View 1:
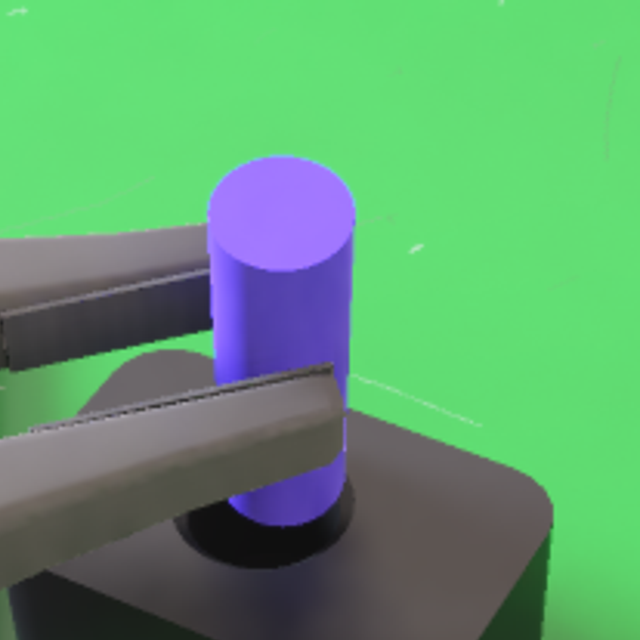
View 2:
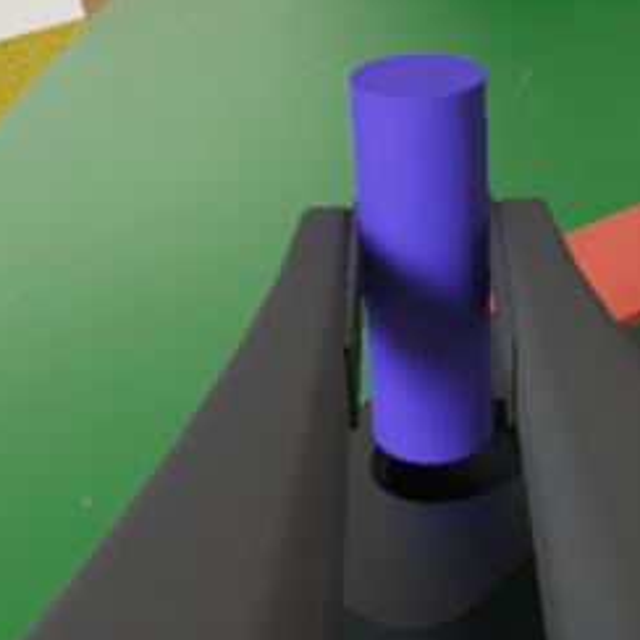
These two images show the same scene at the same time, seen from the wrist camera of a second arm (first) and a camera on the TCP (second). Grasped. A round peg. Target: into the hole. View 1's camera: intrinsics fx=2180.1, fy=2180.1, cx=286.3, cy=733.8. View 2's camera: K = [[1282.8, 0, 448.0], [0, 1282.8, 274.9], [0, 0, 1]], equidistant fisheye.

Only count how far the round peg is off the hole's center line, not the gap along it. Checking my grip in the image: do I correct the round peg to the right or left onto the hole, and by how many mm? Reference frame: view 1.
Left, 2.3 mm
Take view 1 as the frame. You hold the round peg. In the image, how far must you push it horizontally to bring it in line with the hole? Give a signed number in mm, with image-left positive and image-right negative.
+2.3 mm
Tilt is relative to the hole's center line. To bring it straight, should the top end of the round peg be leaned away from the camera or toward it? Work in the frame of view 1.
Lean it 10.7 degrees away from the camera.
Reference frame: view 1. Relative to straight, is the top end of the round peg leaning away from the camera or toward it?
It leans 10.7 degrees toward the camera.
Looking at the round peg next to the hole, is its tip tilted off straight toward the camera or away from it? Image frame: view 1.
Its tip is tilted off away from the camera.
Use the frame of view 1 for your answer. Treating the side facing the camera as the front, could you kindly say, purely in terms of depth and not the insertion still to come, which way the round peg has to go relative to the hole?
Toward the front
